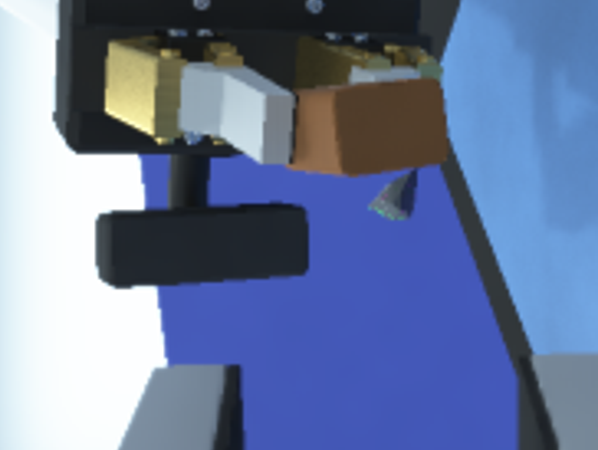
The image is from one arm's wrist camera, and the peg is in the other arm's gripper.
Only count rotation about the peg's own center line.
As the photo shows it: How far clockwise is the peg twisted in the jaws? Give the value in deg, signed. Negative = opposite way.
-7.2
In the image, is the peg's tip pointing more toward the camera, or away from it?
Toward
